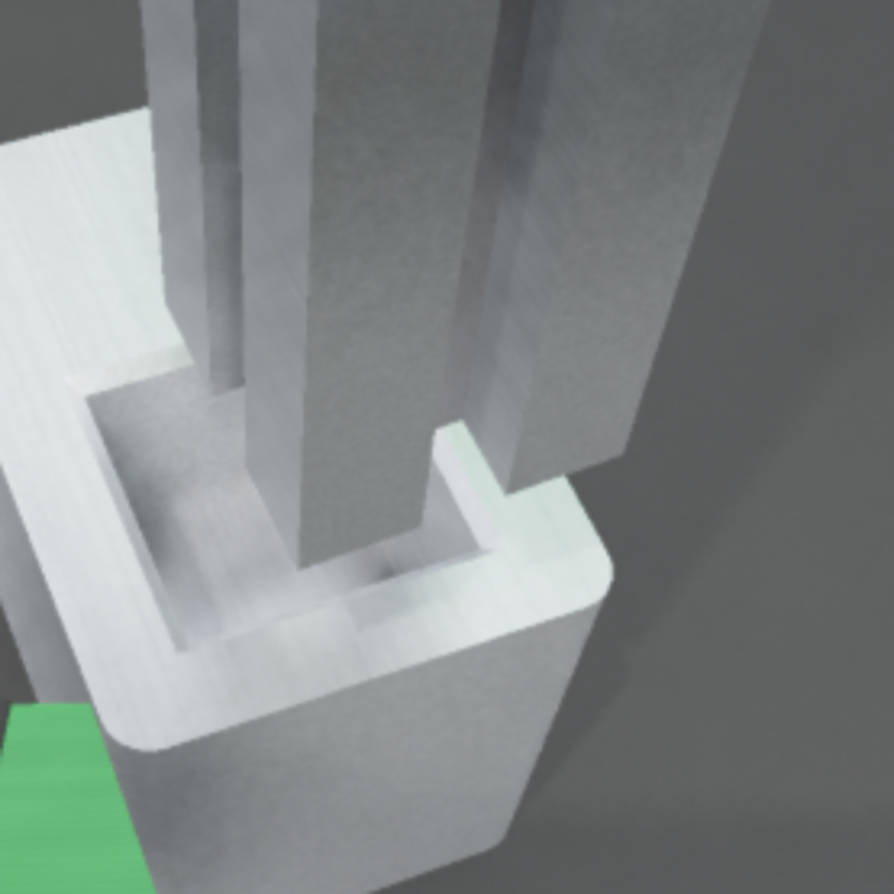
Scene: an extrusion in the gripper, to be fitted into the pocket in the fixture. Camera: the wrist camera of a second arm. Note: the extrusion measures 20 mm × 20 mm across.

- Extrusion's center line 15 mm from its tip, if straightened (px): (417, 189)
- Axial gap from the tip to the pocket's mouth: 18.1 mm
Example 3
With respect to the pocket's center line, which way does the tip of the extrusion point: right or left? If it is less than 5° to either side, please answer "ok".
ok
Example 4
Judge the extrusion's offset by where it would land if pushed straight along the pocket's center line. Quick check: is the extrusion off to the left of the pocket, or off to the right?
It's off to the right.
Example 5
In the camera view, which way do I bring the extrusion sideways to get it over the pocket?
To the left
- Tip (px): (388, 377)
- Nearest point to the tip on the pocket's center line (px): (291, 285)
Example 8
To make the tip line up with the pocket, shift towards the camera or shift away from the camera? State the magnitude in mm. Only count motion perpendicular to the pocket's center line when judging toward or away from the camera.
6.0 mm away
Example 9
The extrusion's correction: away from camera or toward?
Away from the camera.
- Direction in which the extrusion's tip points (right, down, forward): [-0.01, 0.44, 0.90]
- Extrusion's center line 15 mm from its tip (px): (408, 189)
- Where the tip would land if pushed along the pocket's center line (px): (362, 544)
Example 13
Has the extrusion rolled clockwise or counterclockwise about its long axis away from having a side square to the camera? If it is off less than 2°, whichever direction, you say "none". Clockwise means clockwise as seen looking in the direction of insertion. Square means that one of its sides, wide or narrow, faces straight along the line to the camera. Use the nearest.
Counterclockwise
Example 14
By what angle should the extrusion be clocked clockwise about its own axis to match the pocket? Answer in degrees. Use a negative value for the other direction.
1
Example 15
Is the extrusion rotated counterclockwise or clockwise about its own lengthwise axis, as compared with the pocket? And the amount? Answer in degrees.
1° counterclockwise
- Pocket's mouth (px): (279, 461)
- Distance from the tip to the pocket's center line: 8.6 mm
